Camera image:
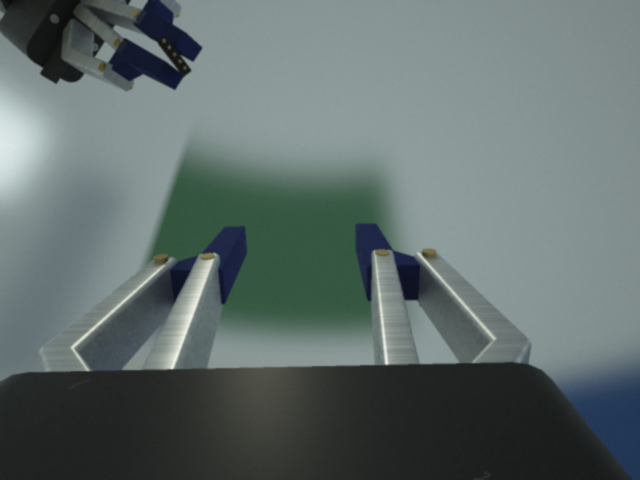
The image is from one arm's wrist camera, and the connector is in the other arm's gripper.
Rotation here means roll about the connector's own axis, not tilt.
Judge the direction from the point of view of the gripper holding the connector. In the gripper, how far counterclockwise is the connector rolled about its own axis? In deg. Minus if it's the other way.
18
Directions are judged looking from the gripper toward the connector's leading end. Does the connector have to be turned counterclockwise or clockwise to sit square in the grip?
Clockwise
